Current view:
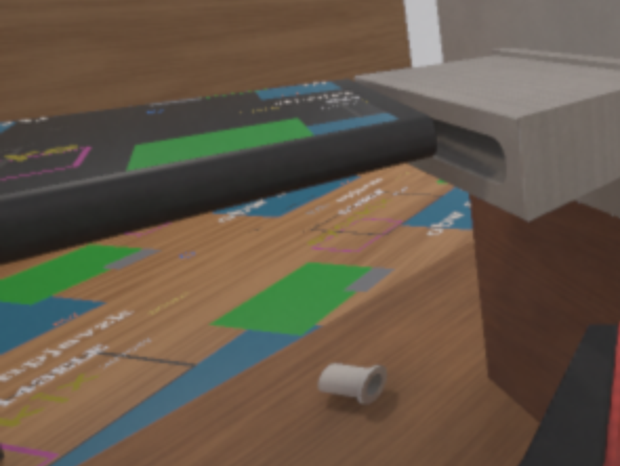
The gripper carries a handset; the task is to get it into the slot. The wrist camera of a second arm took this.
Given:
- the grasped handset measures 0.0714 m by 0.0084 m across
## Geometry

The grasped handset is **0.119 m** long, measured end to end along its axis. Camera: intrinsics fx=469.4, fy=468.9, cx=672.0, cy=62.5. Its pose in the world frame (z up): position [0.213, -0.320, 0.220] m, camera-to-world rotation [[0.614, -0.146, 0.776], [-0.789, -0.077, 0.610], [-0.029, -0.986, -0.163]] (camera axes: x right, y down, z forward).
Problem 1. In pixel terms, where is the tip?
(383, 109)

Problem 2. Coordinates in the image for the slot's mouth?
(422, 134)

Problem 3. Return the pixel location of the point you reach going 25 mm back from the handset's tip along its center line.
(246, 133)

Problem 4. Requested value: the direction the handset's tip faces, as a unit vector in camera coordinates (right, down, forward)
[0.70, -0.13, 0.71]

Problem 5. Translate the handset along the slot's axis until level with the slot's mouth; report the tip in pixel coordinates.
(411, 104)

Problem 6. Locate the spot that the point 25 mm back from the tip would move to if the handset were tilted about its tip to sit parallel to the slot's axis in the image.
(249, 137)

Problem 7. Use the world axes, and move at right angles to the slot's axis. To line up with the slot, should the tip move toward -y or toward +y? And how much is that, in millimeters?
4.5 mm -y

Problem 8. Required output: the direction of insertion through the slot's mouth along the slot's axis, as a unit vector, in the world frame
[1.00, 0.00, 0.00]

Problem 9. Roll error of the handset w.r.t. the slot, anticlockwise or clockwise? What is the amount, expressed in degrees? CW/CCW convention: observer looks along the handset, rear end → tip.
0 degrees

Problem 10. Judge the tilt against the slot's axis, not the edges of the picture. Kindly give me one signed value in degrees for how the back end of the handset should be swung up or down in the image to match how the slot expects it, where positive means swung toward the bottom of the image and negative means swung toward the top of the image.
+2°

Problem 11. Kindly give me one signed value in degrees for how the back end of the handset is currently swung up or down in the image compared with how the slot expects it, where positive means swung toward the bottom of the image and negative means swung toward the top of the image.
-2°

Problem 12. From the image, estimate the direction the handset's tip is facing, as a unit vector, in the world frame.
[0.99, -0.11, -0.01]

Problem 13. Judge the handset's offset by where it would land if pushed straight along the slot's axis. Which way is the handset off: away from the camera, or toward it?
away

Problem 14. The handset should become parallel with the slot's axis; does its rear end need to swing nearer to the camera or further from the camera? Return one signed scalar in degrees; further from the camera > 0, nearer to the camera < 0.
-6

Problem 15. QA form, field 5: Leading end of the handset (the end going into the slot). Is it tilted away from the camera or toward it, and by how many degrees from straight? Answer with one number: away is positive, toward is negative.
-6°
